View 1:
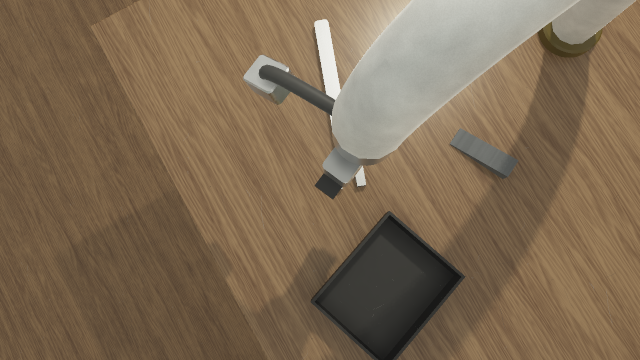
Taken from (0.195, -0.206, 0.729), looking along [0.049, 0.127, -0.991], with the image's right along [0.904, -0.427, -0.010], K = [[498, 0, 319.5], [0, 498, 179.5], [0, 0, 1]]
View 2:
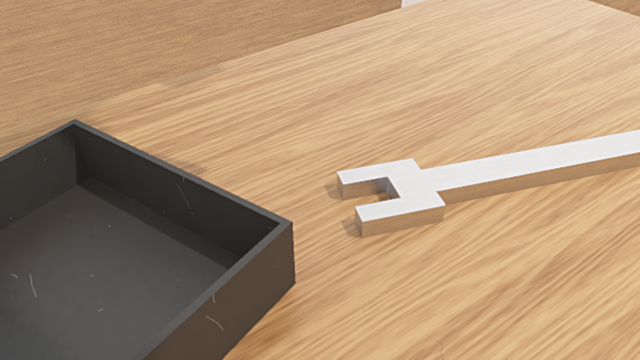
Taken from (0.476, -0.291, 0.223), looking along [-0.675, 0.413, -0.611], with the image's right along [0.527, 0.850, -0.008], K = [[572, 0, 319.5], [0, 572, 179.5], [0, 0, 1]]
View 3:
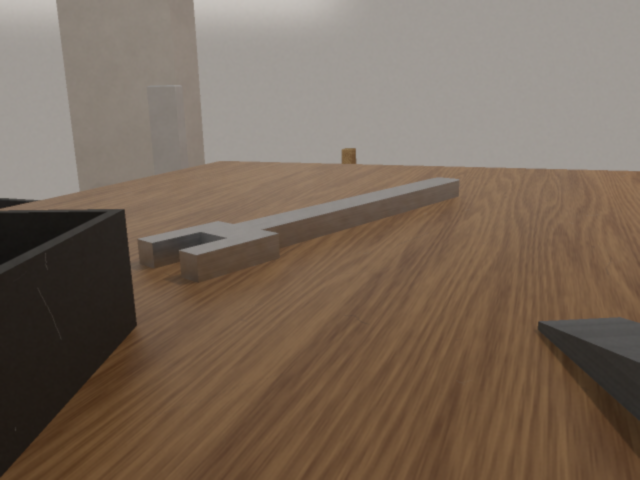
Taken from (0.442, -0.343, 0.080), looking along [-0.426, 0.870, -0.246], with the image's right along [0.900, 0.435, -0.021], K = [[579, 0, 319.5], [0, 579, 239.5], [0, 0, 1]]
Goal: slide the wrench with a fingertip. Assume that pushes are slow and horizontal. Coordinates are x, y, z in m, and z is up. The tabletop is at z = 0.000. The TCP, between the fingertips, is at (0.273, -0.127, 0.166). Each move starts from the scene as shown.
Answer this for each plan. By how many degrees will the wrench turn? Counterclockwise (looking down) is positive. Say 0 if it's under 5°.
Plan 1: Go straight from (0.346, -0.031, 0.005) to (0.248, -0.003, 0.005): 33
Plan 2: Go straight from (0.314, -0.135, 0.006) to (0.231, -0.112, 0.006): -26
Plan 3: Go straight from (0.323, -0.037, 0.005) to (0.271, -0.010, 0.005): 17
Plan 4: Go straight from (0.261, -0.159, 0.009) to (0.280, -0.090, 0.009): 0
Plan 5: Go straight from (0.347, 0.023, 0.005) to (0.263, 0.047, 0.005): 29
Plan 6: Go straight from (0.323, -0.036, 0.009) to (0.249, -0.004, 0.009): 26
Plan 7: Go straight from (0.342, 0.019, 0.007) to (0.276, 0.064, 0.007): 24
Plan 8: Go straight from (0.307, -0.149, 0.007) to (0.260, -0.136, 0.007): -13
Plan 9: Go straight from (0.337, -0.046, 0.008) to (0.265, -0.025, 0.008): -19
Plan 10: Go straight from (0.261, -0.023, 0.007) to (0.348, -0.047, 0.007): 27
